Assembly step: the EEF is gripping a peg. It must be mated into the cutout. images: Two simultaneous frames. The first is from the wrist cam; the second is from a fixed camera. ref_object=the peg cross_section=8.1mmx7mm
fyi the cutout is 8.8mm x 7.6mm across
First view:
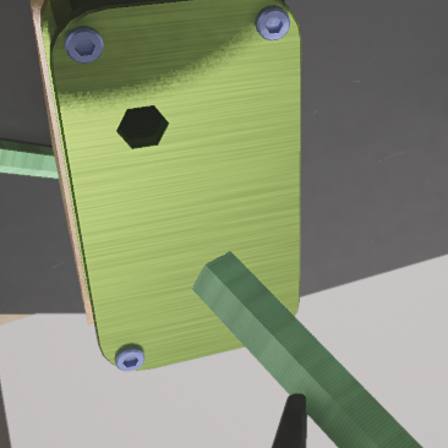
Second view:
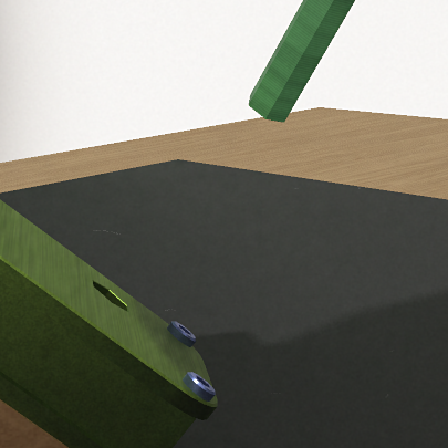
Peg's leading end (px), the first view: (216, 274)
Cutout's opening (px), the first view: (142, 127)
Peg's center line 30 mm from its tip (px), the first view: (368, 434)
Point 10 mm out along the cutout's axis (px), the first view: (154, 156)
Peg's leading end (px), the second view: (266, 109)
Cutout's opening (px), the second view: (110, 296)
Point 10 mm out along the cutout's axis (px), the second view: (145, 252)
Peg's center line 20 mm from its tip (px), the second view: (320, 14)
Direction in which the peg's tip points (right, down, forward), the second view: [-0.43, 0.75, 0.50]
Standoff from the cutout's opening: 43.1 mm
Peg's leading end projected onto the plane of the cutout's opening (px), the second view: (114, 301)
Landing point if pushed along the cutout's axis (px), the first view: (154, 121)
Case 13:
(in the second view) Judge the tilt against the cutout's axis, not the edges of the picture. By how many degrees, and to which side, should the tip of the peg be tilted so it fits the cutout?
8° to the left
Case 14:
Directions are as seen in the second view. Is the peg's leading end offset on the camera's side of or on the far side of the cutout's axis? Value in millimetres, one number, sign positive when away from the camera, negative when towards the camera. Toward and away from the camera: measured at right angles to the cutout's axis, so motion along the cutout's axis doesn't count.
-1.9
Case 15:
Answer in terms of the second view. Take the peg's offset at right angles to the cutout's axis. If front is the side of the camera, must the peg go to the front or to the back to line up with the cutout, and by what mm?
To the back, 1.9 mm.
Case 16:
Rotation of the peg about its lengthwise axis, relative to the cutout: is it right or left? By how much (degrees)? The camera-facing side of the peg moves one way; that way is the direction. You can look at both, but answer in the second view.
0°
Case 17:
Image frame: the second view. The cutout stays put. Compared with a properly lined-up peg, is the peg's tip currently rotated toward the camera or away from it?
The tip is rotated 25° away from the camera.
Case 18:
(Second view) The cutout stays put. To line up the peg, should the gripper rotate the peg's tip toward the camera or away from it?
Rotate the tip 25° toward the camera.
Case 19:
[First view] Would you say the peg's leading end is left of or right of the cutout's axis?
Right
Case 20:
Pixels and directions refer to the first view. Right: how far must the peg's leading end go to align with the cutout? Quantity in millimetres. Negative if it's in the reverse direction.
-2.2
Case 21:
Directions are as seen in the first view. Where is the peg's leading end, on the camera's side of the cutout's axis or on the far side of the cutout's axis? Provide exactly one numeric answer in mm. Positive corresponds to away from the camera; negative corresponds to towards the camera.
-0.3
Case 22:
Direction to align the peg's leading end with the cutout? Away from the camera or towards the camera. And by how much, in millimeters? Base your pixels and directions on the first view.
Away, 0.3 mm
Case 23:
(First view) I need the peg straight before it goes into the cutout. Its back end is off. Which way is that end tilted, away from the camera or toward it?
Away from the camera.
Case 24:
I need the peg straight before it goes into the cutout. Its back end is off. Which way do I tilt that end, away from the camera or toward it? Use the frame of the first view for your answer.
Toward the camera.
